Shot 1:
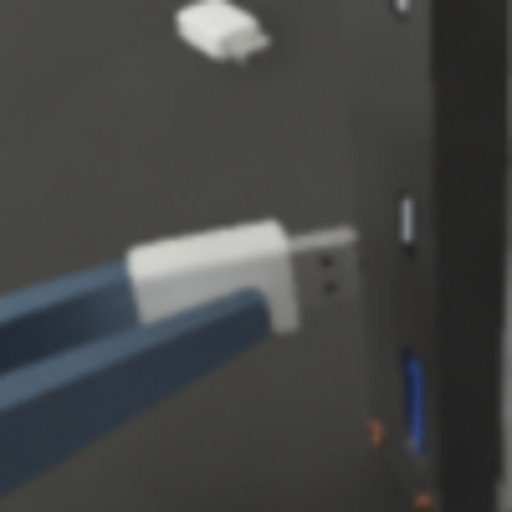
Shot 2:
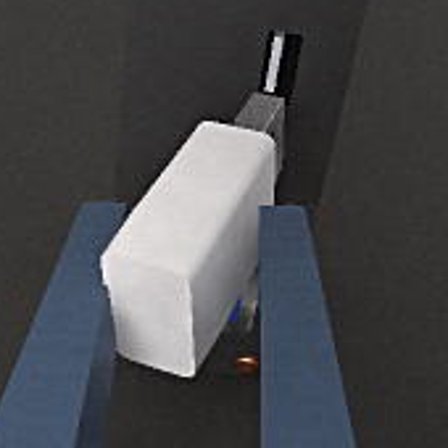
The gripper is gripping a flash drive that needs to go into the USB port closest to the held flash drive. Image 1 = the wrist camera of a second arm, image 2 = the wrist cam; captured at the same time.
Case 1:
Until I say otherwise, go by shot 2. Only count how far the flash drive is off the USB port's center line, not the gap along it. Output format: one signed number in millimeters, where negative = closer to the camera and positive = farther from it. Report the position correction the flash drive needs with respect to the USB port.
-4

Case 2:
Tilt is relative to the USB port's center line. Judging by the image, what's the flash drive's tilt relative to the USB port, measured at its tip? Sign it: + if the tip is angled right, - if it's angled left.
12°

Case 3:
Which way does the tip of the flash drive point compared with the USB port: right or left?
Right

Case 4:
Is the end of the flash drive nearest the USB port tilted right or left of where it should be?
right

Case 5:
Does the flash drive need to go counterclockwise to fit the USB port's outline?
No

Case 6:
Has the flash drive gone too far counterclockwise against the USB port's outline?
Yes

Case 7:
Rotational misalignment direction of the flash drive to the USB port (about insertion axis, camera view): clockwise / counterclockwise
counterclockwise
